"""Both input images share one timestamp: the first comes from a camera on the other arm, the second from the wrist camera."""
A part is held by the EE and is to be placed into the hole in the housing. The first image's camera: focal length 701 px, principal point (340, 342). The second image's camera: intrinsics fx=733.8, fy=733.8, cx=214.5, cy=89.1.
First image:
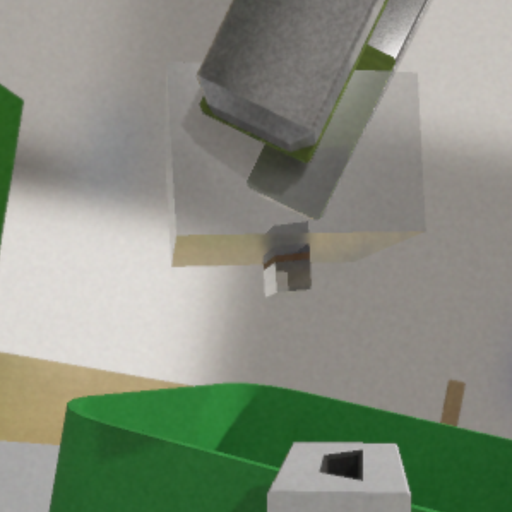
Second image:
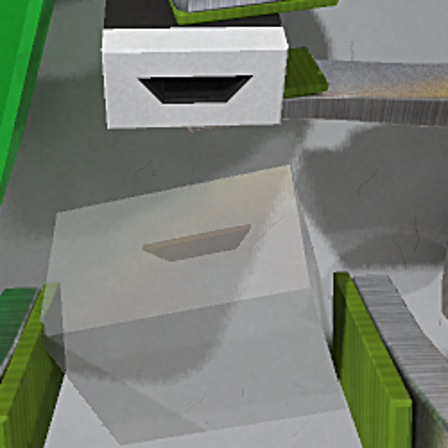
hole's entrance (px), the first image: (342, 463)
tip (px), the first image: (285, 294)
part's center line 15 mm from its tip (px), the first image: (279, 195)
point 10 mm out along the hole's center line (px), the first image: (342, 397)
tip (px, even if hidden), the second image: (198, 222)
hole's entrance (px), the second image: (195, 90)
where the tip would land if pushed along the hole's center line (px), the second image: (191, 126)
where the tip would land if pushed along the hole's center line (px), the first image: (284, 461)

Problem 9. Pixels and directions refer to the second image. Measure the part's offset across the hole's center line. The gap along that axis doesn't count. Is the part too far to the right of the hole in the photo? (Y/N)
N

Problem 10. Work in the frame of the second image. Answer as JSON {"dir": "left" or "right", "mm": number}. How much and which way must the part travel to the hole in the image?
{"dir": "right", "mm": 1.4}

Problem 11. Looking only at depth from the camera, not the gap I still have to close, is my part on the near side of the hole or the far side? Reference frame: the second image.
It's on the far side.

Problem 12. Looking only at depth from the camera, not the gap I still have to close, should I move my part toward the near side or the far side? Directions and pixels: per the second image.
Toward the near side.

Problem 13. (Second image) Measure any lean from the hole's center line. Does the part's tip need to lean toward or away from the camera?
It needs to lean away from the camera.

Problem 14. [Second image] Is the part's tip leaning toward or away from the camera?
It's leaning toward the camera.

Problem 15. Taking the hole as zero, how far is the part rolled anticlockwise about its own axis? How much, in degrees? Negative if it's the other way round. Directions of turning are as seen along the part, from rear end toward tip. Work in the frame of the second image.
16

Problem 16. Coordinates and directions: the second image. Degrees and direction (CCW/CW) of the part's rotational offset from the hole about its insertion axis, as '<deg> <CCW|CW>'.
16 CCW

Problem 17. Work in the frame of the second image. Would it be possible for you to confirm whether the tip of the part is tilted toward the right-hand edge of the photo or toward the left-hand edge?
It is tilted toward the right-hand edge.

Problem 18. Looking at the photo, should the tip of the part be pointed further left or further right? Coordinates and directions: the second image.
It should be pointed further left.
